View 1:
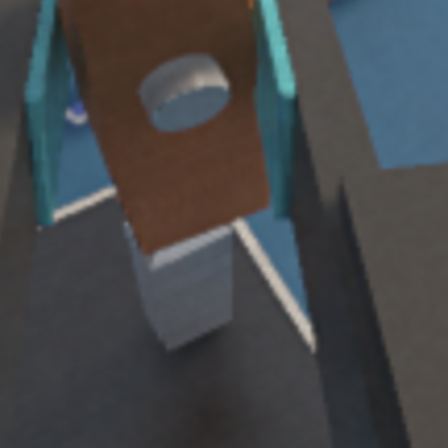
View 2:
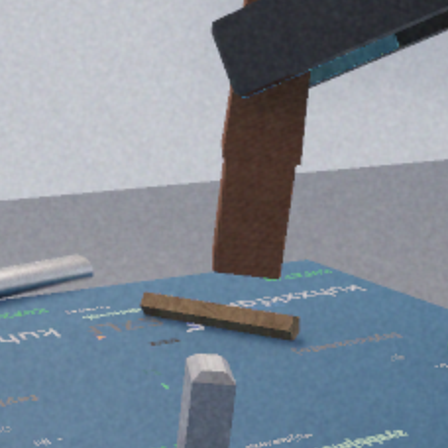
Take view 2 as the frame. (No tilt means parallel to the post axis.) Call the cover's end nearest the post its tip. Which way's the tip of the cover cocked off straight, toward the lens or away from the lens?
Away

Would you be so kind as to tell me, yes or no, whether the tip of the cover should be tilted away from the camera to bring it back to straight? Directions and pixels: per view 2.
No

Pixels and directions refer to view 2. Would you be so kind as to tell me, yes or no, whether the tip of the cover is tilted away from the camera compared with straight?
Yes

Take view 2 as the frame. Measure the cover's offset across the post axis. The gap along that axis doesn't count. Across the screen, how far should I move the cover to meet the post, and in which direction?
4.4 mm to the left

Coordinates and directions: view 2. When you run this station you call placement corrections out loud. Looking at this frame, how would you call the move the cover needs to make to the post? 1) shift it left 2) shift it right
1

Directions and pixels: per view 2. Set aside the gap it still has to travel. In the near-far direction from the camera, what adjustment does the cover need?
Move it nearer the camera.
